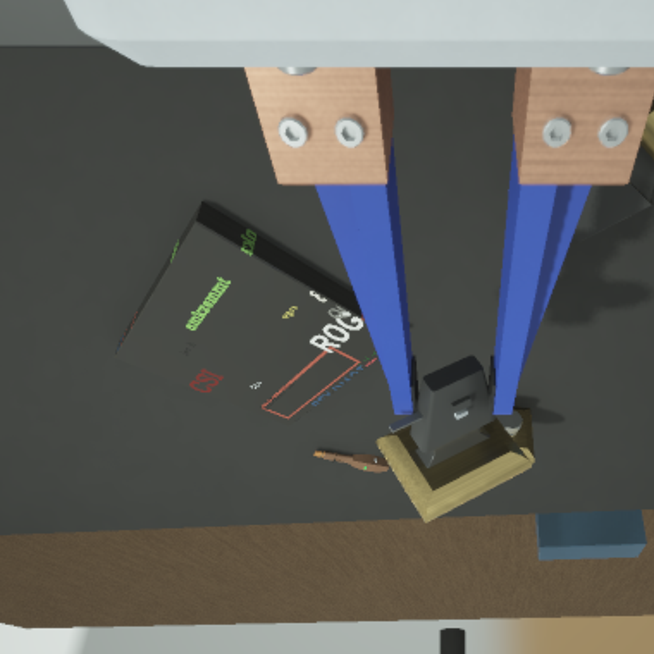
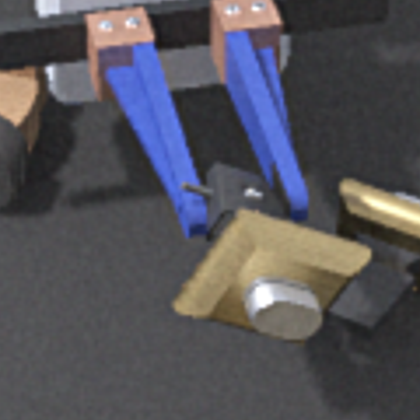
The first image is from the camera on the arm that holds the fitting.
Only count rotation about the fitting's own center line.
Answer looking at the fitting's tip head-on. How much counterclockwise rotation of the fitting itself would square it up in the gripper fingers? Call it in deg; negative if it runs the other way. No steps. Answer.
+30.5
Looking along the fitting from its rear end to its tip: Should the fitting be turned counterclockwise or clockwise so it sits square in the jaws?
clockwise
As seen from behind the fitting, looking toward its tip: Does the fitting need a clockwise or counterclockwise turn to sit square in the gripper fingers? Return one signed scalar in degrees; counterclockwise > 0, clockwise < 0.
-30.5
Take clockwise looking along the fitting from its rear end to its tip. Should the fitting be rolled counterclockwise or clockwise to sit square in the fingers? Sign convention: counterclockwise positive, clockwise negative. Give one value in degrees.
-30.5
